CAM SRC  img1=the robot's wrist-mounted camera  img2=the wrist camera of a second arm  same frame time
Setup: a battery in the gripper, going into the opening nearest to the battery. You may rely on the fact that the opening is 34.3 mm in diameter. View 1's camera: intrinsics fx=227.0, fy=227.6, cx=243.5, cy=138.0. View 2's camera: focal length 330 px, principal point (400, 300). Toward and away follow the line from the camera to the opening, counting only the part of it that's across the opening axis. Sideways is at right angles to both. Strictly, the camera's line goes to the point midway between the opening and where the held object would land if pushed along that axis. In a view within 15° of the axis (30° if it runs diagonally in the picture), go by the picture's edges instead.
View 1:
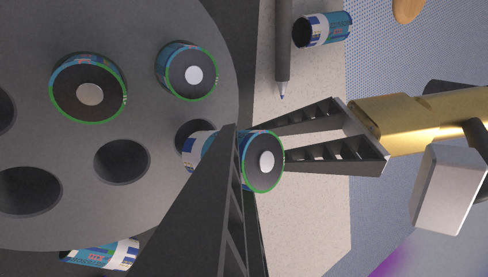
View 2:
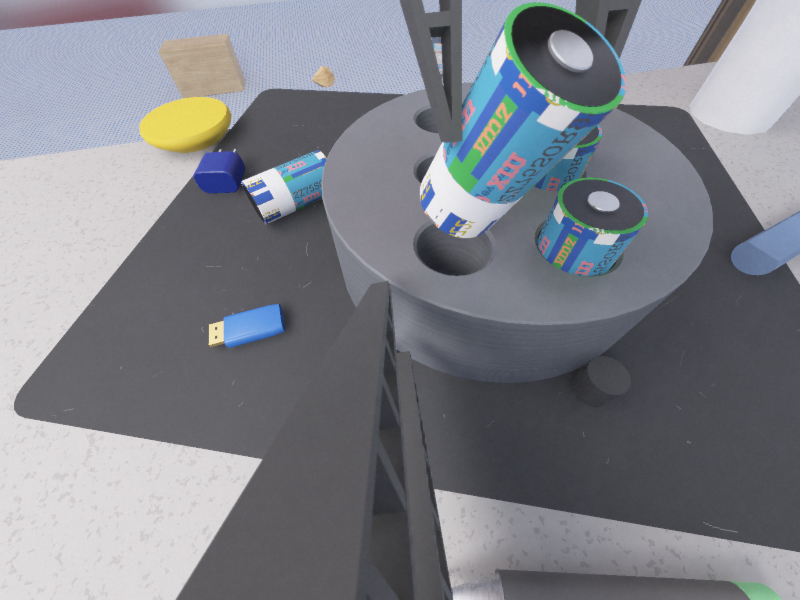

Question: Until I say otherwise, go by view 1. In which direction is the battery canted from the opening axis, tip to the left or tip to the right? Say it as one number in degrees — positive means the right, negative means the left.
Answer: -22
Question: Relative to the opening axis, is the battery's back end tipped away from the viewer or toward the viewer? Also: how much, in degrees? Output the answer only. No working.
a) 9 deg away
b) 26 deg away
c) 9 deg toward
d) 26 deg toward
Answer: c
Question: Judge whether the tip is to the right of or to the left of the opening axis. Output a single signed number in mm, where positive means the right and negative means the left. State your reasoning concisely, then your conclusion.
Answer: Tip at (202, 153), opening at (196, 140)
Gap along the axis ≈ 21.3 mm
Pushed straight in, it lands at (193, 141)
Its miss has a component of 3.7 px to the left
Scale that way ≈ 1.28 px/mm
Offset = 3.7 / 1.28 = 2.9 mm
Final answer: -2.9
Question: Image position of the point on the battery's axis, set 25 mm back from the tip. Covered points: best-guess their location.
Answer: (223, 156)
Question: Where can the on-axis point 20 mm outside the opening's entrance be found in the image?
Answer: (205, 150)
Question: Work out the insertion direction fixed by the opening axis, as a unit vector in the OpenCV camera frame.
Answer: [-0.49, -0.38, 0.78]
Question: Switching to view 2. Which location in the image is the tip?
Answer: (458, 201)
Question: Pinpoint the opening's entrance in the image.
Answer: (454, 243)
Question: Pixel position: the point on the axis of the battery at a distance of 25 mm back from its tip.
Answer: (489, 159)
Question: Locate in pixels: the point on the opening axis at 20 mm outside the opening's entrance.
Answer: (460, 208)
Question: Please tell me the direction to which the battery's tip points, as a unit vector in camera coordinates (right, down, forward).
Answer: [-0.25, 0.28, 0.93]
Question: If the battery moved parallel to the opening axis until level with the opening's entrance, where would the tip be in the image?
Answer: (452, 239)
